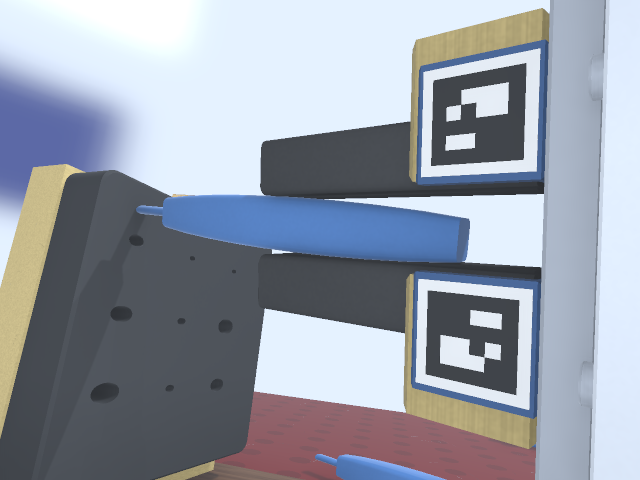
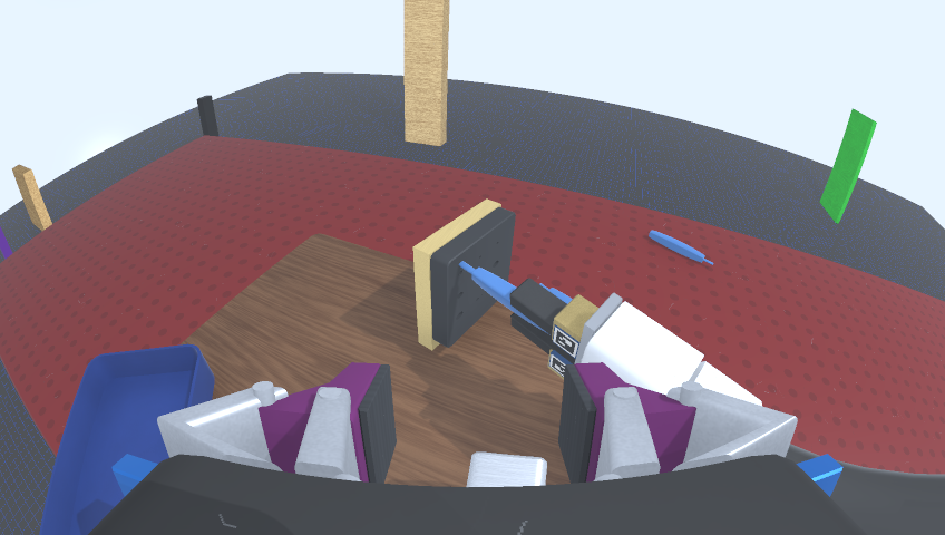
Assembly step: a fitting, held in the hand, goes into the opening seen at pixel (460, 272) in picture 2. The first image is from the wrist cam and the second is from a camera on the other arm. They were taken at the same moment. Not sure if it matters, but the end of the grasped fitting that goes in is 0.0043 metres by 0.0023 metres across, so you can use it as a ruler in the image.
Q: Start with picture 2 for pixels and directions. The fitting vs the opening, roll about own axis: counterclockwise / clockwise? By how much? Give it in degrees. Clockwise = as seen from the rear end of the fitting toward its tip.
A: counterclockwise, 15.3°
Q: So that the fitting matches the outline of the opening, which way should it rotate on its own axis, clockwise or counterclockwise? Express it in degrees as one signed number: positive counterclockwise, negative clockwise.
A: -15.3
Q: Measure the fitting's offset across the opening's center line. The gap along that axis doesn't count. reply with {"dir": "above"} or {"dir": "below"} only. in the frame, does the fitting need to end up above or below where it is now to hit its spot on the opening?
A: {"dir": "below"}
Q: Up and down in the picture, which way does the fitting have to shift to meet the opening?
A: Down
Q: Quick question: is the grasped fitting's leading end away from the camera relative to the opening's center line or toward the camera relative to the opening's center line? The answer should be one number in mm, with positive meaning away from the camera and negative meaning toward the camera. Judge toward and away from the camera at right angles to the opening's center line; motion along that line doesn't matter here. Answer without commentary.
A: -6.0
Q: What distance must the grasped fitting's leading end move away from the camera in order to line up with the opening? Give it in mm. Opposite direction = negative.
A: 6.0
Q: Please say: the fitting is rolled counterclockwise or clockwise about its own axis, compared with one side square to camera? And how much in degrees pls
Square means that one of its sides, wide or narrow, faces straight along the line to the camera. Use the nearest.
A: Can't tell exactly from this view: probably between 75.0° clockwise and 1.0° counterclockwise. I'd look again from closer, or from another side.
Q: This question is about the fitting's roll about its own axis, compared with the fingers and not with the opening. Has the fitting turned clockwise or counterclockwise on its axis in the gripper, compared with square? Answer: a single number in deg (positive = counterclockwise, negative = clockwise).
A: 0.0
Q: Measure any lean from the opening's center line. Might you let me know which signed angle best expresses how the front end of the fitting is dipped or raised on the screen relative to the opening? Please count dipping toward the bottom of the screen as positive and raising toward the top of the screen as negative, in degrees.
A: -8.7°
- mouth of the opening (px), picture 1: [136, 240]
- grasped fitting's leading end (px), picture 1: [142, 209]
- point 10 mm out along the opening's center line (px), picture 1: [165, 240]
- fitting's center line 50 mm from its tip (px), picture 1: [298, 224]
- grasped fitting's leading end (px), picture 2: [460, 263]
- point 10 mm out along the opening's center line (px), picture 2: [473, 278]
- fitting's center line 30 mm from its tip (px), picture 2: [497, 287]
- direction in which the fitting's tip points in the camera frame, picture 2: [-0.76, -0.50, 0.43]
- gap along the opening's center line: 0.4 mm
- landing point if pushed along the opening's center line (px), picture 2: [460, 262]
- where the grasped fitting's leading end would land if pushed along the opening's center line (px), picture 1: [141, 209]
